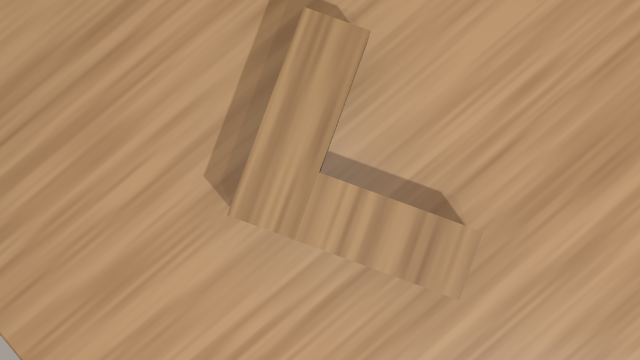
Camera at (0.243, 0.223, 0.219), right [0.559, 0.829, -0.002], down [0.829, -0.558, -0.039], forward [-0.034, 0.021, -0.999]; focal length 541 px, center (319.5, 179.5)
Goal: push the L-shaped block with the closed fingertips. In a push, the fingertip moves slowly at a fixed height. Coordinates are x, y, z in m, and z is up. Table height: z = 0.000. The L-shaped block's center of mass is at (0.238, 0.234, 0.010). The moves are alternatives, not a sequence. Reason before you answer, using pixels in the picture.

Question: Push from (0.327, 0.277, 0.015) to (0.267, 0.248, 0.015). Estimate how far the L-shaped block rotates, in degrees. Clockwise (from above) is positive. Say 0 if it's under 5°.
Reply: Center of mass: (337, 173)
Path: (565, 304) to (411, 215)
The line of the push goes through the center of mass.
That leaves almost no lever to turn it.
Answer: 0

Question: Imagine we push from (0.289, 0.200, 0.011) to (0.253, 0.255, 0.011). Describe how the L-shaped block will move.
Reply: Center of mass: (337, 173)
Path: (338, 334) to (405, 173)
Looking along the push, its line passes 0.024 m right of the center of mass.
Pushing on the right turns it counterclockwise.
Answer: It slides, and turns counterclockwise by about 40° (seen from above).

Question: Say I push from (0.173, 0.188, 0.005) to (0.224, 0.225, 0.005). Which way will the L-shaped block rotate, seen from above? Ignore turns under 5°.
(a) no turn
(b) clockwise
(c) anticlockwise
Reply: Center of mass: (337, 173)
Path: (151, 103) to (297, 156)
Looking along the push, its line passes 0.001 m left of the center of mass.
That leaves almost no lever to turn it.
Answer: a
